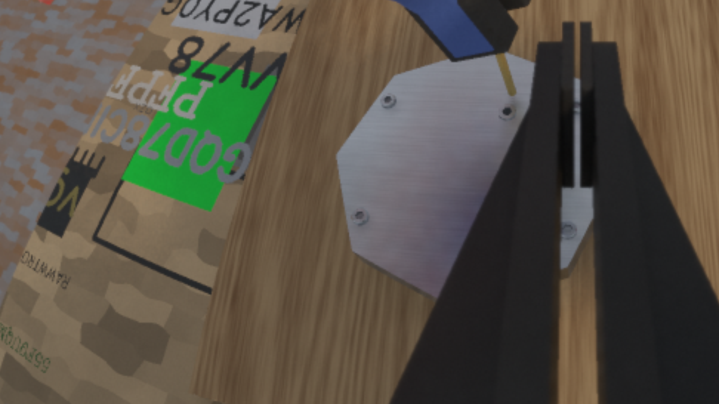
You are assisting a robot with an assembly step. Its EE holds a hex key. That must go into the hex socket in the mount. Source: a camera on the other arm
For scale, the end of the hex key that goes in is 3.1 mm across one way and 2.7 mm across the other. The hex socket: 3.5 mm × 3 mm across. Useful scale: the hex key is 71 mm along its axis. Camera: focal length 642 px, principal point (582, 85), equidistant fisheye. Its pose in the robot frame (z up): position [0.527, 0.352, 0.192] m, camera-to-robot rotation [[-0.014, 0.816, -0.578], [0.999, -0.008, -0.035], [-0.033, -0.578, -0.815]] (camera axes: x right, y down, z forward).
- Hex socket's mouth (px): (507, 111)
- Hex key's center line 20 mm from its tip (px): (502, 63)
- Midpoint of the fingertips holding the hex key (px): (495, 22)
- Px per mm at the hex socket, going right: 3.1
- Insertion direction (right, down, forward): [0.03, 0.58, 0.82]
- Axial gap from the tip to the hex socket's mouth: 1.7 mm
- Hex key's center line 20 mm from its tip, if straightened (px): (504, 55)
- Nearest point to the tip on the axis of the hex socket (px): (506, 108)
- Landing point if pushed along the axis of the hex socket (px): (513, 95)
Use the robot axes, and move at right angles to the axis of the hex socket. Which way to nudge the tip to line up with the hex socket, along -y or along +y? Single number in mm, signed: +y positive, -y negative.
-1.5
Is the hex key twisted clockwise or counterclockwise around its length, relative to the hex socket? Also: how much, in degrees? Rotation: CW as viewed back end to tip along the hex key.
Hard to tell from this view: somewhere between 48 degrees clockwise and 5 degrees clockwise. I'd look again from closer, or from another side.
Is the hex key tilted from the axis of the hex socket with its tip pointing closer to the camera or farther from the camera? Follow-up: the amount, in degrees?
Farther, 8 degrees
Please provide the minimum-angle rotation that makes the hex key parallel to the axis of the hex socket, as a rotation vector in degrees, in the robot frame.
[-1, -9, 0]
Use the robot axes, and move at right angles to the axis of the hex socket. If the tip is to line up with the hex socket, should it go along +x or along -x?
+x
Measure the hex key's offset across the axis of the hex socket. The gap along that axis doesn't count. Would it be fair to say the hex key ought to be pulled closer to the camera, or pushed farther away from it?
pulled
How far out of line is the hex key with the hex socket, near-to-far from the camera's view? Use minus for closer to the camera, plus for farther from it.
+5.6 mm
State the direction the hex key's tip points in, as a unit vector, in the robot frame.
[-0.15, 0.01, -0.99]
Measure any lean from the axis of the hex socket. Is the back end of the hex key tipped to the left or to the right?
left
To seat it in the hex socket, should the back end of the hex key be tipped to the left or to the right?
right
